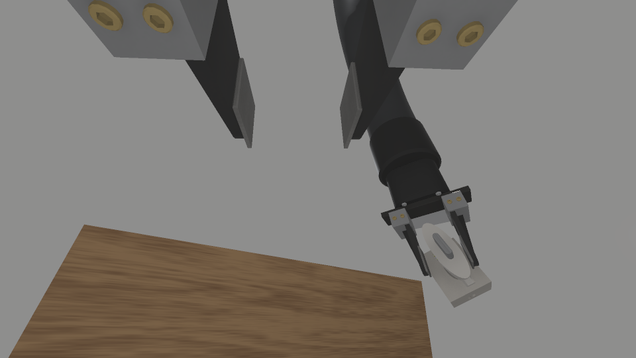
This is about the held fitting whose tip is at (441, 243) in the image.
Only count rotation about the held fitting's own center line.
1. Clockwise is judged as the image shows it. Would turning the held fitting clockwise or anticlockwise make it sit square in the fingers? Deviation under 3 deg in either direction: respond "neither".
clockwise
